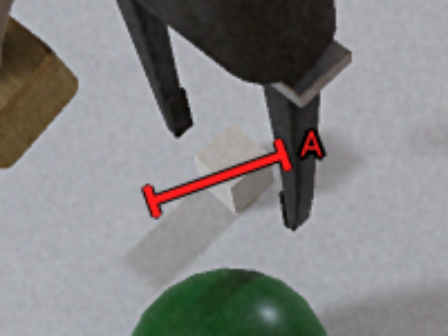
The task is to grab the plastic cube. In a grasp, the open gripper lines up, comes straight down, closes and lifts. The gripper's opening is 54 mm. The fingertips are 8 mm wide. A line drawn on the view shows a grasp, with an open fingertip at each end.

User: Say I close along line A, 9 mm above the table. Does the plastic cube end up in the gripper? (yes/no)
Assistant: yes
